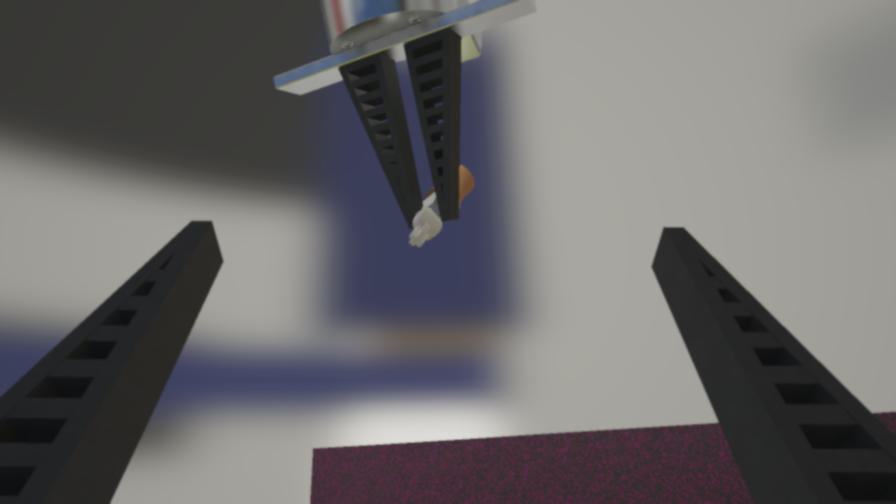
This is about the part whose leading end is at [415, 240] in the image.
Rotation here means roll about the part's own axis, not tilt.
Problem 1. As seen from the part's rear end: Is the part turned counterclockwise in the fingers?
No

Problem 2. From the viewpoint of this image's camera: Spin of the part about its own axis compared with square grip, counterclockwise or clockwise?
Counterclockwise
